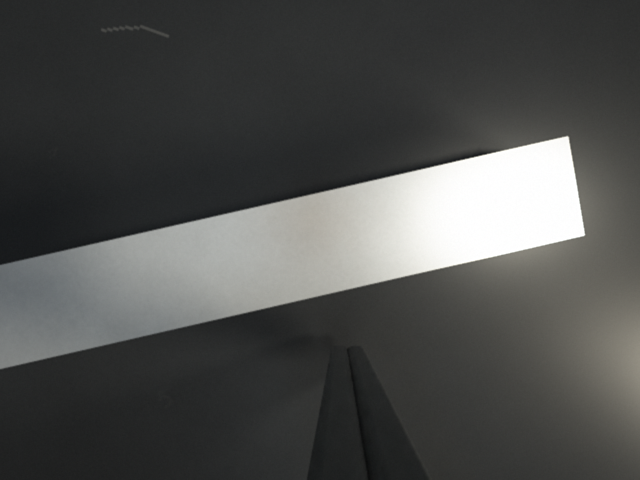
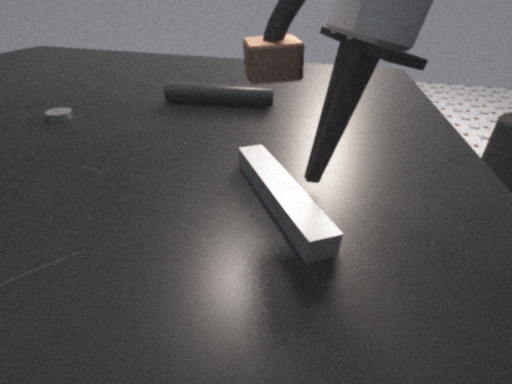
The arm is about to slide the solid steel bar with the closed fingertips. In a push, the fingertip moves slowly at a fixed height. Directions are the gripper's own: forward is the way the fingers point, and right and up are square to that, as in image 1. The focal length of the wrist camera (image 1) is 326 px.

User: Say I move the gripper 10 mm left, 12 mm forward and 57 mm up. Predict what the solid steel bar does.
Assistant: It slides, and turns counterclockwise by about 30° (seen from above).
